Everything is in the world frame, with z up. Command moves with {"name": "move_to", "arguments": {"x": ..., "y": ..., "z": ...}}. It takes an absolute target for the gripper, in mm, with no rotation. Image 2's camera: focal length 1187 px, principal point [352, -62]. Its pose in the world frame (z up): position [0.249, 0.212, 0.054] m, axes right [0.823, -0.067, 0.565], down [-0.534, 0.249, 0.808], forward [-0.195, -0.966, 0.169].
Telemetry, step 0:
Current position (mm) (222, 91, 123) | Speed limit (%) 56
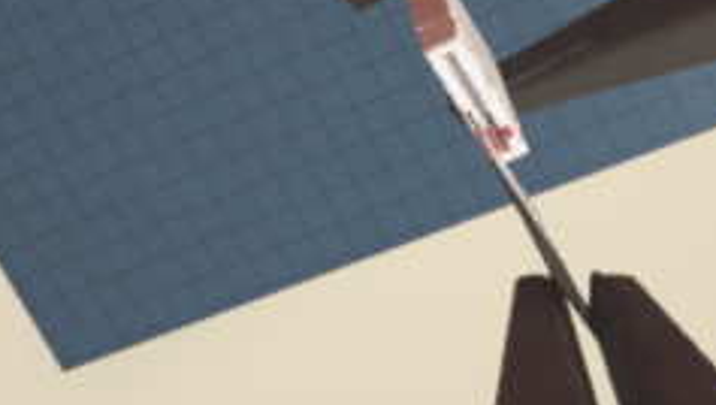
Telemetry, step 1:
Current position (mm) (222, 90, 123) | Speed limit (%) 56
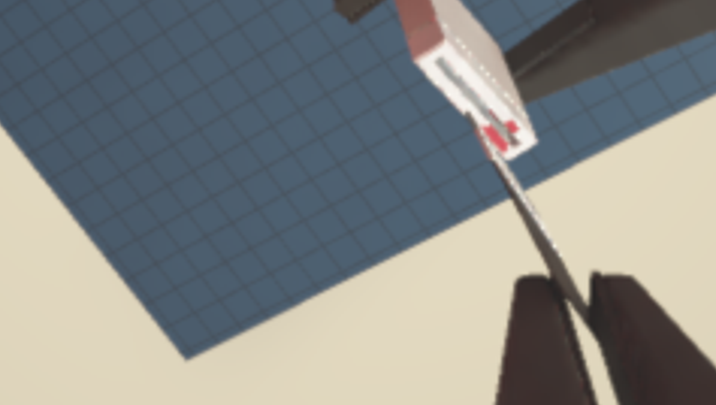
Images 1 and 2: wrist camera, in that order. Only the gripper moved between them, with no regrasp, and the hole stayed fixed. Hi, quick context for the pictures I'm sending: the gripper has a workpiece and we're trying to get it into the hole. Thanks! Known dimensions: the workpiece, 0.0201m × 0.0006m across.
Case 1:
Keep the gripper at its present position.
{"name": "move_to", "arguments": {"x": 222, "y": 90, "z": 123}}
